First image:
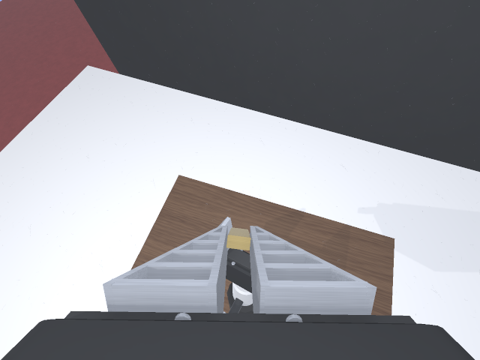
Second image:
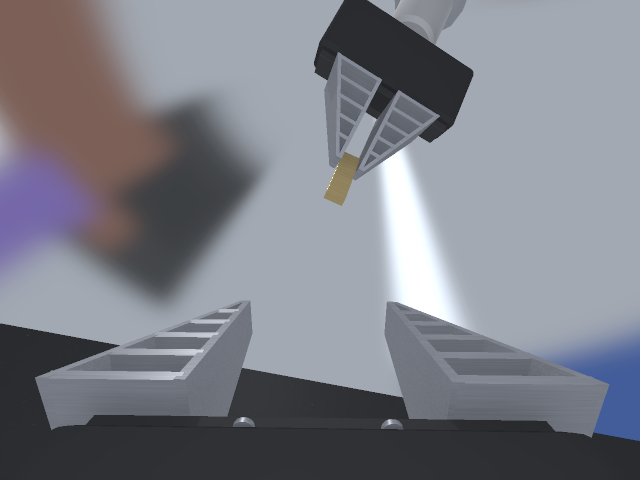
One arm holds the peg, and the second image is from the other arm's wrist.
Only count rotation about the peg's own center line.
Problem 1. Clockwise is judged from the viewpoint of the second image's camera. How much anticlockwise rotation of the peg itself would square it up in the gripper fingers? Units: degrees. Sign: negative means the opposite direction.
-6
